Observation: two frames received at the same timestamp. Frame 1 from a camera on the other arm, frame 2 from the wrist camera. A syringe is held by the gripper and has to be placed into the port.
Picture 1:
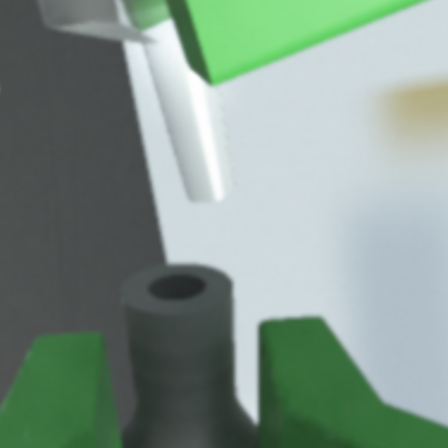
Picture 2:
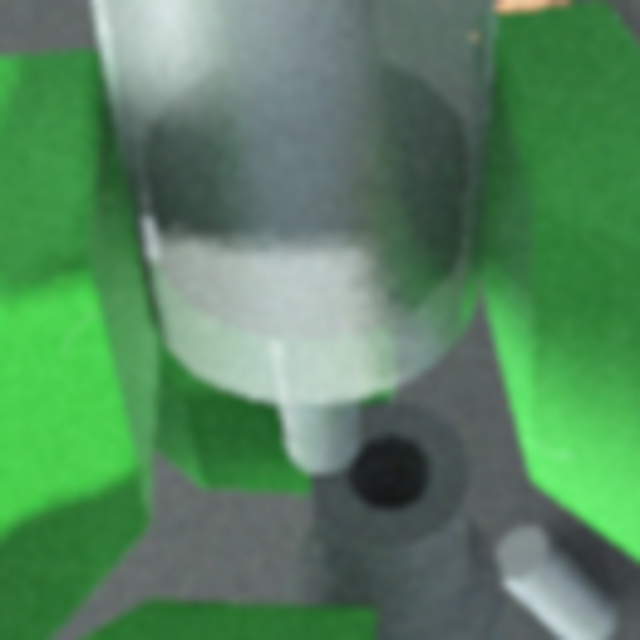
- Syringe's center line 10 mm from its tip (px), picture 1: (185, 78)
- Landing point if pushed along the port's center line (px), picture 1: (216, 301)

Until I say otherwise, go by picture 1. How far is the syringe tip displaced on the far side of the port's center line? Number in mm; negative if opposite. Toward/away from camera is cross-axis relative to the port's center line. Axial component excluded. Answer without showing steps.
-4.0

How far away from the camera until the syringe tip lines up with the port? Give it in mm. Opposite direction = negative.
4.0
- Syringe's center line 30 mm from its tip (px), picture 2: (303, 94)
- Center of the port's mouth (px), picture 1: (177, 286)
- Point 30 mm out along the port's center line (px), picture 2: (380, 239)
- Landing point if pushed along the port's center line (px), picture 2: (332, 517)
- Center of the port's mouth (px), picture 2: (389, 471)
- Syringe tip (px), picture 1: (211, 192)

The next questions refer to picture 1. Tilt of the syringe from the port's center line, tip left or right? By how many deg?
Right, 10°

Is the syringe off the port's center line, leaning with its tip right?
Yes
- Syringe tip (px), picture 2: (323, 446)
